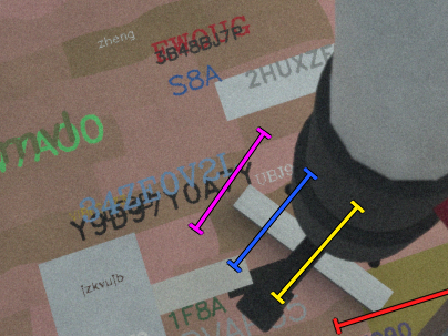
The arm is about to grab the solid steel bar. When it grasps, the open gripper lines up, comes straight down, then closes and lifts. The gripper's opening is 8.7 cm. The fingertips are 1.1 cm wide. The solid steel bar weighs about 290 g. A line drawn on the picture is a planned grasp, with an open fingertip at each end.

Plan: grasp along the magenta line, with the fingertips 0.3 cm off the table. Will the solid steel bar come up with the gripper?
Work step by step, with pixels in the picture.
Open fingertips: [196, 228] and [263, 133]
Way in: clear.
Between the pads: nothing. They close 0.9 cm to the side of it.
Answer: No
